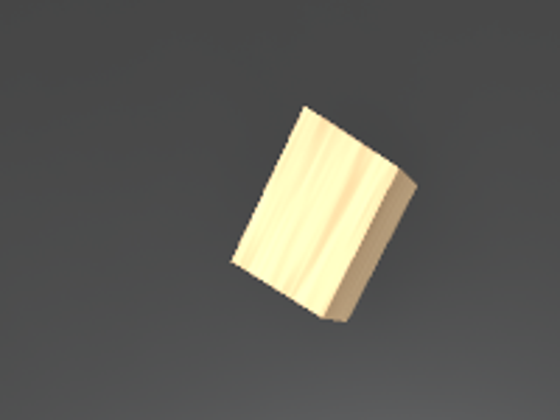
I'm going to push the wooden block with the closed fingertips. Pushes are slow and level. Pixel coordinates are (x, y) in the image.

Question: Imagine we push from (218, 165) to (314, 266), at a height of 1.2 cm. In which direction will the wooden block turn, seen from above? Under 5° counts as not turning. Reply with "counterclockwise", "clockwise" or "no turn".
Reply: counterclockwise
